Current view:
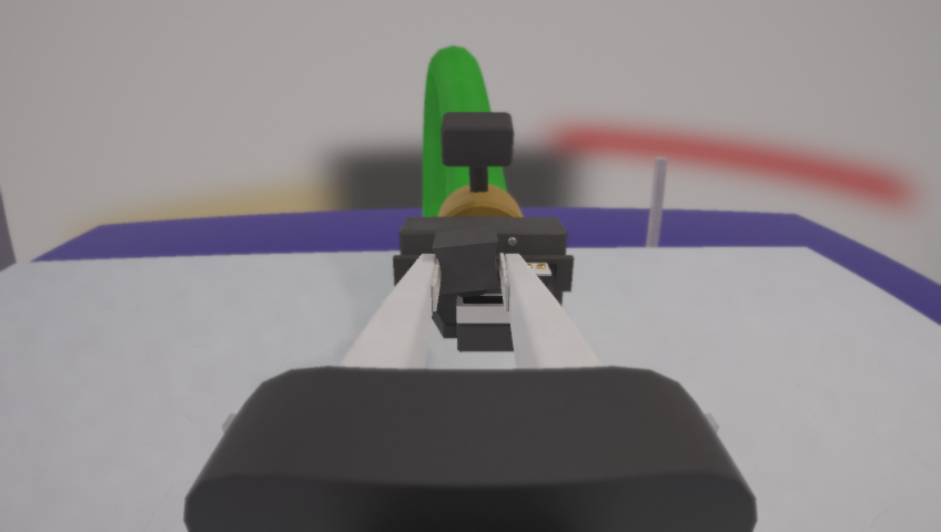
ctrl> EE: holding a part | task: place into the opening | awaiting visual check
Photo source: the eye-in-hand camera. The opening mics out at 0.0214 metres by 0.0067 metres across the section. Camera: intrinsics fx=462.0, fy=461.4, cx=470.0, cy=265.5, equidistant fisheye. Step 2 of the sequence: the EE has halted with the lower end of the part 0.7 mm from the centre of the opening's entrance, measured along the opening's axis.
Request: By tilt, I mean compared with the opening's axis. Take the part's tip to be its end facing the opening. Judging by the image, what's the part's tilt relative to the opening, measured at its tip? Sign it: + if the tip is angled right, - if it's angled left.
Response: 6°

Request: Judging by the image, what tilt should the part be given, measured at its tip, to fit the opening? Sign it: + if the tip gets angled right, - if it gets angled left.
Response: -6°

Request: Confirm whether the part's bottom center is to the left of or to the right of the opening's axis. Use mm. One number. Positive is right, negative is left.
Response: -7.2

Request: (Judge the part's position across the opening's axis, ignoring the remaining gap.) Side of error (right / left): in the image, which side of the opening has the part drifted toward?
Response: Left

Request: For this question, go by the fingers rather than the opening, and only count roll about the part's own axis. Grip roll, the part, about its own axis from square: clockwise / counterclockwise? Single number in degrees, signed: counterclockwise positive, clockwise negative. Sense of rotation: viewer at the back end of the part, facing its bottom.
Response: 0

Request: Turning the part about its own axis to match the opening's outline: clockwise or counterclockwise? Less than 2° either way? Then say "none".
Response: none

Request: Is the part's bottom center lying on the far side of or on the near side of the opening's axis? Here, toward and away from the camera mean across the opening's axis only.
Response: Far side

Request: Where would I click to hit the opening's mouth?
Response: (488, 299)

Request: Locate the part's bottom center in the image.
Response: (472, 295)

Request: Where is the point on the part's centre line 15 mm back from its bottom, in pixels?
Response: (468, 264)

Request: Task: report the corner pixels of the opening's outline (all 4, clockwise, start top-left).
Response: (464, 296), (511, 296), (513, 303), (463, 303)

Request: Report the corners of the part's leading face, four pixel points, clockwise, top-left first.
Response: (461, 295), (483, 293), (483, 295), (461, 297)

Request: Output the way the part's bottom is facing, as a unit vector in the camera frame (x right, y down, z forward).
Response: [0.11, 0.93, 0.35]

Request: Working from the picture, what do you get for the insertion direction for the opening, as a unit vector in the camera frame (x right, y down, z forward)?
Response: [0.00, 0.94, 0.35]

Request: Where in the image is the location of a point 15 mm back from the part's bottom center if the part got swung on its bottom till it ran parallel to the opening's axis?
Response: (472, 263)

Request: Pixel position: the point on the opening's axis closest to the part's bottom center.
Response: (488, 298)

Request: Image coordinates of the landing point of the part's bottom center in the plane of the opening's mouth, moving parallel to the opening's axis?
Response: (472, 296)
